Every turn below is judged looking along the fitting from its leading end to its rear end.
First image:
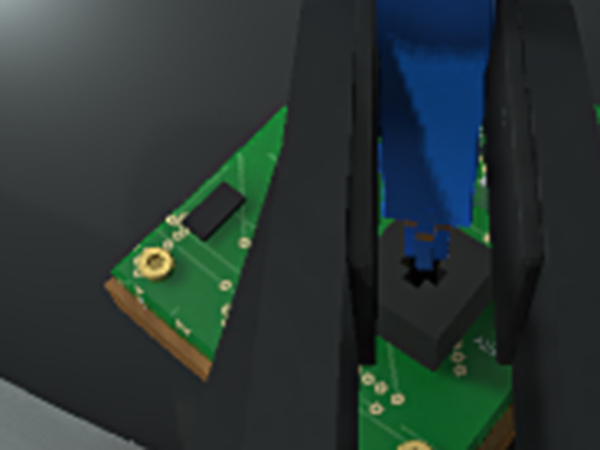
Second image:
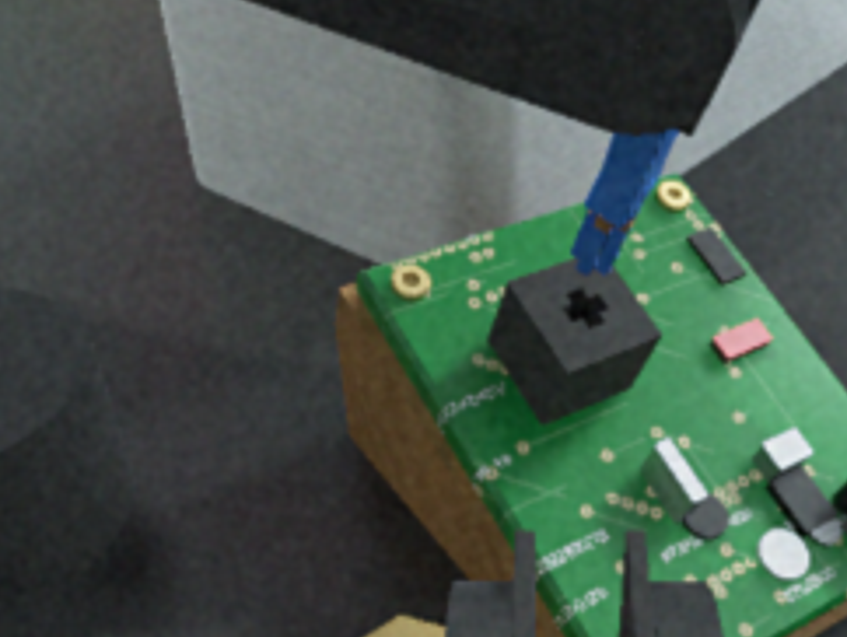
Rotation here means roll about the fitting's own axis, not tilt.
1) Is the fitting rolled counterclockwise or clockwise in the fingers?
counterclockwise
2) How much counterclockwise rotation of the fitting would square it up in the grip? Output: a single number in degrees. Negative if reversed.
-8
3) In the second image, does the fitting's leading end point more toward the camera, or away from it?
away
